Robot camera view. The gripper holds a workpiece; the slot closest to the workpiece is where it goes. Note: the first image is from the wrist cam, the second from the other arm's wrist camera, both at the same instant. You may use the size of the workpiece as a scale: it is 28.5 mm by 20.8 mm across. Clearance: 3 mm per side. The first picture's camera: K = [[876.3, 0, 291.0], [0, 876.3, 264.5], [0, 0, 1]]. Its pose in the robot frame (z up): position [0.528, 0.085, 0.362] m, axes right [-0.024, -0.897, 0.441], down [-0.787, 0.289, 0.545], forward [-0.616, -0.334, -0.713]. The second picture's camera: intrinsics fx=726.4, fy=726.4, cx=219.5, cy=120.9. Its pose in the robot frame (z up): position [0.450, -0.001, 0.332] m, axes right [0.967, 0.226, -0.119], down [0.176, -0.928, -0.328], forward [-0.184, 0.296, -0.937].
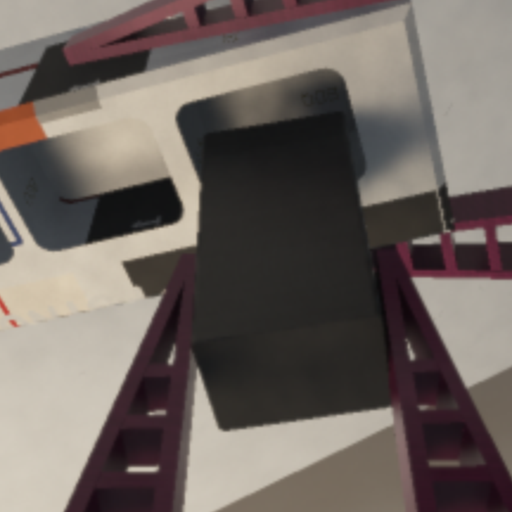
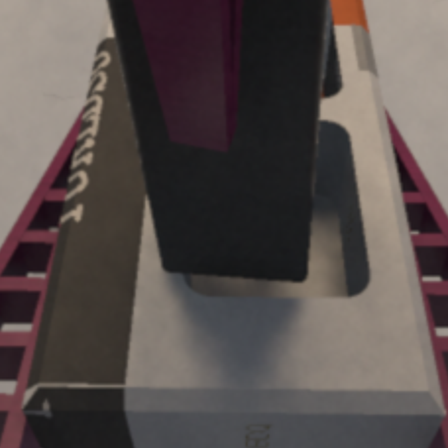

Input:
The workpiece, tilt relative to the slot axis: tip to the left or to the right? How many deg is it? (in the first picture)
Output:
2° left
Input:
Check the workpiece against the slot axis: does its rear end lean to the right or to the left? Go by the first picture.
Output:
Right
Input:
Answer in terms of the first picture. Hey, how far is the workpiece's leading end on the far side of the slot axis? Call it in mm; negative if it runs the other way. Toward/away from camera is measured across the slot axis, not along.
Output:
+4.4
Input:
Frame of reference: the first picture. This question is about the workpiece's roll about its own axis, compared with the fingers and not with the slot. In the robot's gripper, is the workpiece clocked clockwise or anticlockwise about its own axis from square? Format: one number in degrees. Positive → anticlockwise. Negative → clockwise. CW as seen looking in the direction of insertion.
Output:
+9
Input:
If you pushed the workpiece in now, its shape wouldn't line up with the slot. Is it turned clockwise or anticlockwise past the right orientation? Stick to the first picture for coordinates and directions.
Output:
It's turned clockwise past it.
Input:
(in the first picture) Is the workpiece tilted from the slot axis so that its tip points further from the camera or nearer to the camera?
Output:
Nearer
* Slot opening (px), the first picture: (272, 144)
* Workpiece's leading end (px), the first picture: (281, 165)
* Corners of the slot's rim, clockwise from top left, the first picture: (169, 107), (340, 63), (370, 178), (212, 215)
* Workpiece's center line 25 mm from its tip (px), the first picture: (286, 241)
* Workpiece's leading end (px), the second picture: (242, 197)
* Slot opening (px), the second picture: (273, 199)
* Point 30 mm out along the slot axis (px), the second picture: (283, 51)
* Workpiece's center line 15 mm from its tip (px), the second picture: (239, 132)
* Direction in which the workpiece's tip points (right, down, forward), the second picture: [0.05, 0.68, 0.74]
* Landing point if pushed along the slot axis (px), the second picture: (242, 201)
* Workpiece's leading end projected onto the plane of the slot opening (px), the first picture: (281, 163)
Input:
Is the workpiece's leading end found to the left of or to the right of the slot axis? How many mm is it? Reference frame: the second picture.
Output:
4.7 mm left
